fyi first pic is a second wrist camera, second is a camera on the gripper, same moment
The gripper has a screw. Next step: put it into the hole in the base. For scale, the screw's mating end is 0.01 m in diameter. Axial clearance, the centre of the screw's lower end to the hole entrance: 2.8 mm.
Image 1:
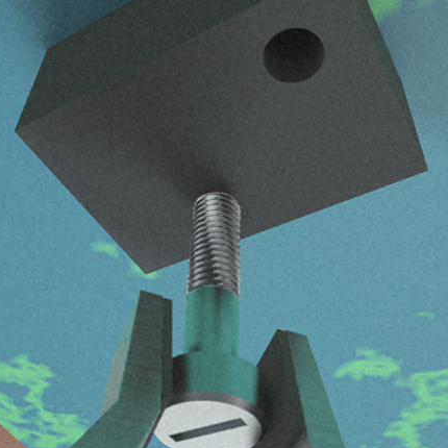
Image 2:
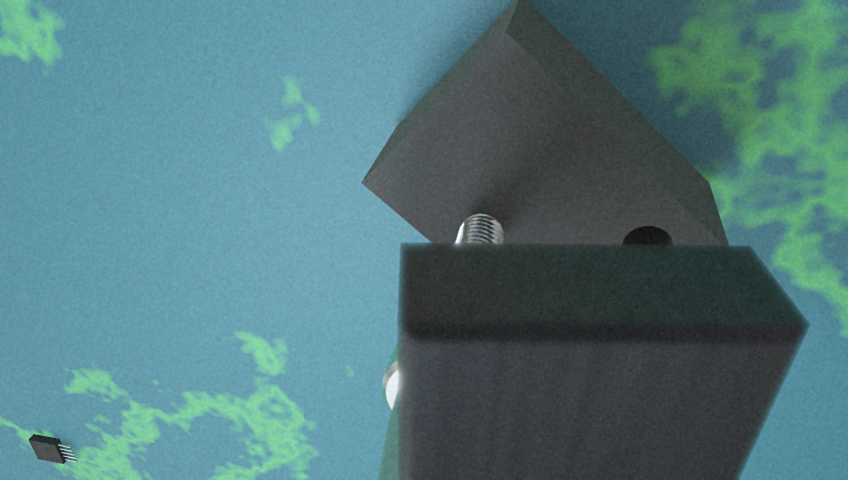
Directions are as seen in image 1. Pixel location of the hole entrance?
x=293, y=56

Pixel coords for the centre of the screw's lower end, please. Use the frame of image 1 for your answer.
x=216, y=208

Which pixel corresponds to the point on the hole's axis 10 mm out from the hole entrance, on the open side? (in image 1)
x=296, y=87

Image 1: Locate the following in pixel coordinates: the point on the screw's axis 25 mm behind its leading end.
x=212, y=299

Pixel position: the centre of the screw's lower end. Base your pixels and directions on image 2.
x=482, y=231

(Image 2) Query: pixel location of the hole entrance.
x=647, y=246

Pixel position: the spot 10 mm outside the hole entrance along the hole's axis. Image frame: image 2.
x=650, y=273

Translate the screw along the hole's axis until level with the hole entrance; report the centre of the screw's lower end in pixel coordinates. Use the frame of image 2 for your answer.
x=484, y=224

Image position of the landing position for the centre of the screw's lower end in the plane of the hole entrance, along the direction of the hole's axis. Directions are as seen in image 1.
x=217, y=199

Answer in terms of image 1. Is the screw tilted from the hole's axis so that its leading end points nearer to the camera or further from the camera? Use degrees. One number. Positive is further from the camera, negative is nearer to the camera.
0.0

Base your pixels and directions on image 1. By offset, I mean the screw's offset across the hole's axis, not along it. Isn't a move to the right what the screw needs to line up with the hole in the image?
Yes

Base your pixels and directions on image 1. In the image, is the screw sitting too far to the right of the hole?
No

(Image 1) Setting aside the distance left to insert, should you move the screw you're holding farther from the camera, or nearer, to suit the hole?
Nearer

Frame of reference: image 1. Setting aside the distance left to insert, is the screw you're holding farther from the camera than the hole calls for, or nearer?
Farther

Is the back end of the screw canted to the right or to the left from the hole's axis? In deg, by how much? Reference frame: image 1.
0.0 degrees

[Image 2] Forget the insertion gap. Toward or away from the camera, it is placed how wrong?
Too much toward the camera

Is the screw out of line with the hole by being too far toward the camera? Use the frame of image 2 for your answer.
Yes
